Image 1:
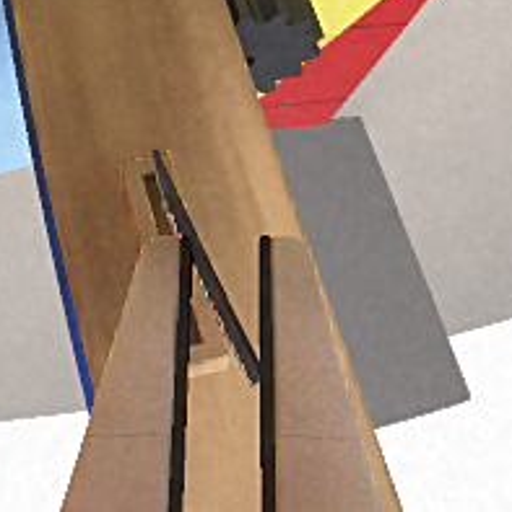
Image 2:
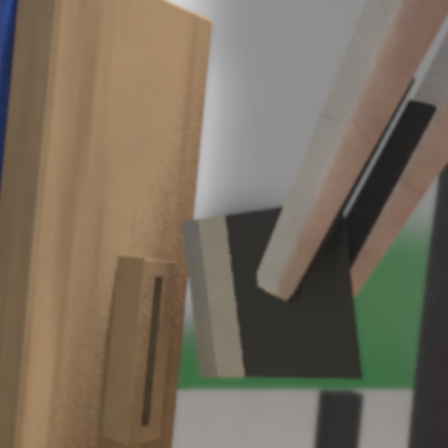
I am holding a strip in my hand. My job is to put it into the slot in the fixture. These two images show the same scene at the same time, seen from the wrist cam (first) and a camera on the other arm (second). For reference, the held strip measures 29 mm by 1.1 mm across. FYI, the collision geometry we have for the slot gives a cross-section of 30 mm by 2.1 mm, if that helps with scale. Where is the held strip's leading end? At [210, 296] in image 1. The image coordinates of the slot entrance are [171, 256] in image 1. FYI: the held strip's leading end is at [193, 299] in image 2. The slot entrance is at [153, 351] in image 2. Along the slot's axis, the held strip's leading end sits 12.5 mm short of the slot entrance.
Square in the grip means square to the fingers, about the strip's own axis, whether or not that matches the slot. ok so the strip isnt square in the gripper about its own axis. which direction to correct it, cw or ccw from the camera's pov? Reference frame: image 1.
cw

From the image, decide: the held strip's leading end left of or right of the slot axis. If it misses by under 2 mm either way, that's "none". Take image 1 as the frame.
Right

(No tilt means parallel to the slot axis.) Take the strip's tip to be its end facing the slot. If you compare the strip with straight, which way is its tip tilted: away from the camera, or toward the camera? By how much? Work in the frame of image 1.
Away from the camera, 10 degrees

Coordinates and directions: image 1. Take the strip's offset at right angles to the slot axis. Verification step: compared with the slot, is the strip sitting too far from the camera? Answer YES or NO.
NO

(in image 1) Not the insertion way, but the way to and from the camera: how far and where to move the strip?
10.1 mm farther from the camera

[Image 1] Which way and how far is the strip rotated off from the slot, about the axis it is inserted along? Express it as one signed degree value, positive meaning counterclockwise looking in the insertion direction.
+9°

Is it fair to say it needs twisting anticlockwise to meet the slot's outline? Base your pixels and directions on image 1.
No

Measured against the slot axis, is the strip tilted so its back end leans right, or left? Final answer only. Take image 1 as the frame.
Left
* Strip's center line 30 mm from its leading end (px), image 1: [207, 264]
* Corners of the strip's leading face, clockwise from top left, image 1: [165, 210], [172, 207], [257, 384], [250, 387]
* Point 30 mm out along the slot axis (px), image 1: [174, 181]
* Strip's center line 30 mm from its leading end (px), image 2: [336, 289]
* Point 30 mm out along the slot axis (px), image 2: [267, 377]
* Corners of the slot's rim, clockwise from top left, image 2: [156, 276], [163, 277], [149, 425], [142, 426]
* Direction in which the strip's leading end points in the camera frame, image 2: [-0.80, 0.07, 0.59]
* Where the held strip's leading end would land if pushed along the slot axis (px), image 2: [149, 292]
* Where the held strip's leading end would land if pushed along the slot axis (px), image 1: [206, 320]

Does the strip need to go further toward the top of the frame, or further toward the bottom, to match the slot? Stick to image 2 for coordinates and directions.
Further toward the bottom

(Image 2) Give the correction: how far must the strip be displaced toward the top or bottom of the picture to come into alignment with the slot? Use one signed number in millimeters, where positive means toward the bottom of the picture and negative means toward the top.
+11.3 mm
